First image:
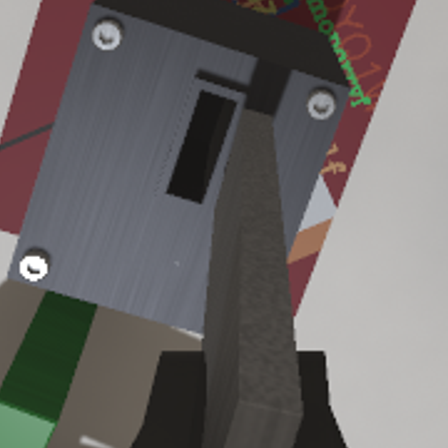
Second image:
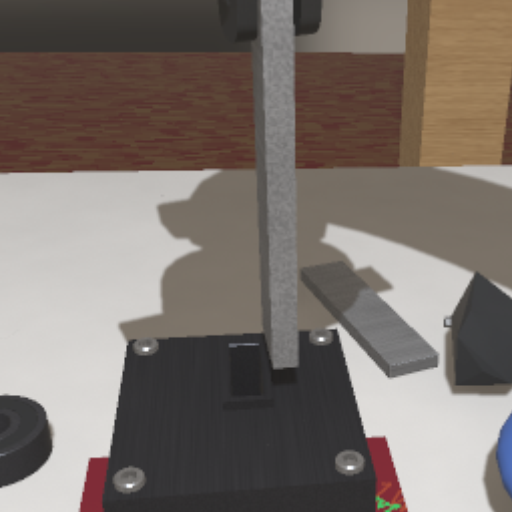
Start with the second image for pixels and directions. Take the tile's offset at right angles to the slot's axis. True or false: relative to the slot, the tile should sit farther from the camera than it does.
False
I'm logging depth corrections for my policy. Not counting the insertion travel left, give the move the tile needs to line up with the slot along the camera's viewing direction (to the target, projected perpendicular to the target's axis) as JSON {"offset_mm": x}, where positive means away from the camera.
{"offset_mm": -2.1}
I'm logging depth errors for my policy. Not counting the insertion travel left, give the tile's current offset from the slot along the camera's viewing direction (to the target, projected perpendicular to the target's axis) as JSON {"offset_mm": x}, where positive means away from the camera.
{"offset_mm": 2.1}
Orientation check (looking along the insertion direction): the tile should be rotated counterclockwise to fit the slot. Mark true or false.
False
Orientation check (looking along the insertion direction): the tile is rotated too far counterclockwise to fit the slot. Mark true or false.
True
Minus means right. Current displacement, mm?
-9.1 mm
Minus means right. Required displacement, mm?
9.1 mm
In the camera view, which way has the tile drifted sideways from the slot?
To the right
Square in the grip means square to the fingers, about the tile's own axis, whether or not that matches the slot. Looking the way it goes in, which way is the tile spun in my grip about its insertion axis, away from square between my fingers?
Clockwise
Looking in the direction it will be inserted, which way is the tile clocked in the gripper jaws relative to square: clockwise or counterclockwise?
Clockwise
